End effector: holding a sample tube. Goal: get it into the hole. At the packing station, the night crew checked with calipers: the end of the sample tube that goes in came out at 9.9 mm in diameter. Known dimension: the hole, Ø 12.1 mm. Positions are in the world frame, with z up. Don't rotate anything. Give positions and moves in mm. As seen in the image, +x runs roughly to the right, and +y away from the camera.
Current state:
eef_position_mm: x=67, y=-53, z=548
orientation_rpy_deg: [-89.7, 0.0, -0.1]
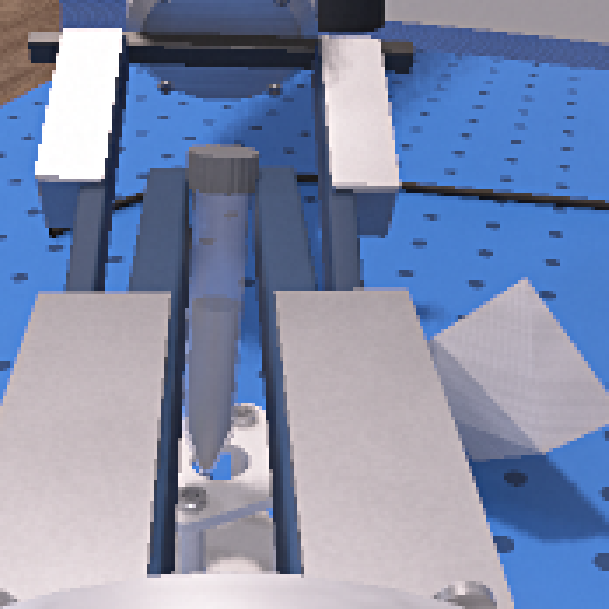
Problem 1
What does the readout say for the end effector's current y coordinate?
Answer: -53 mm
